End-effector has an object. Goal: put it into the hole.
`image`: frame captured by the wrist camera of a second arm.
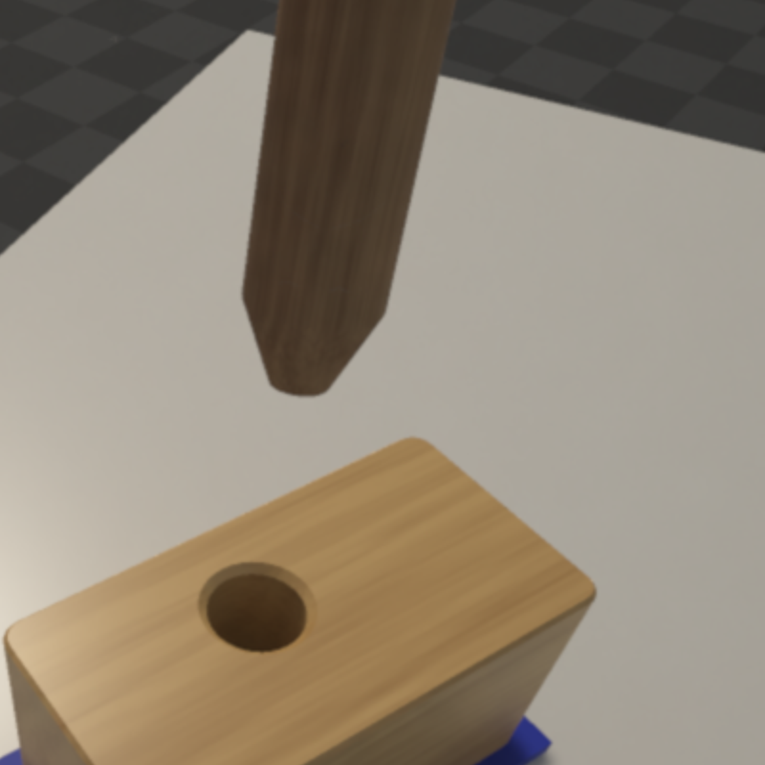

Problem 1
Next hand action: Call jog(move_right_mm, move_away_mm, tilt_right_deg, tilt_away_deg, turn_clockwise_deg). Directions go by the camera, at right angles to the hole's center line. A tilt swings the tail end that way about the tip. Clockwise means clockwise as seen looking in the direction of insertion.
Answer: jog(-0.1, 6.5, 0, -15, 0)
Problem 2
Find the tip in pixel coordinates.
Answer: (298, 383)
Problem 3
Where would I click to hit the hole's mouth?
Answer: (257, 606)
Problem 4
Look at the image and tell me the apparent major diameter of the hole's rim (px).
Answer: 102 px
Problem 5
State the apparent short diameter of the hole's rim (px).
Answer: 78 px
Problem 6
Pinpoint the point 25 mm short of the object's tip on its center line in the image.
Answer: (352, 78)
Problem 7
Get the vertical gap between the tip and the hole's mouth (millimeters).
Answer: 40.9 mm
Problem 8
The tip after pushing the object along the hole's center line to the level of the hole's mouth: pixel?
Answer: (251, 645)
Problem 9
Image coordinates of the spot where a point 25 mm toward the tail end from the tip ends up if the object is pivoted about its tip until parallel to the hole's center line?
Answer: (349, 105)
